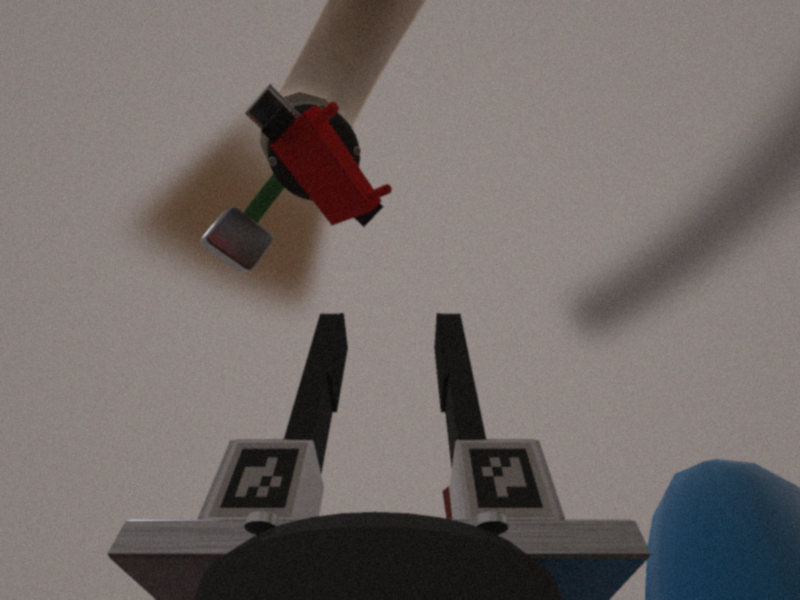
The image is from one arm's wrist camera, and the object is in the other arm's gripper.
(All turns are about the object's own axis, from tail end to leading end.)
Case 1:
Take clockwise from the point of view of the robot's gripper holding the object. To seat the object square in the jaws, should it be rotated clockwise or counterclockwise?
clockwise

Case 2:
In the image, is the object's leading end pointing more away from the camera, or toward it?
toward

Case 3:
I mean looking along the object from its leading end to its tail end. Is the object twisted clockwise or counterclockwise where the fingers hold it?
clockwise
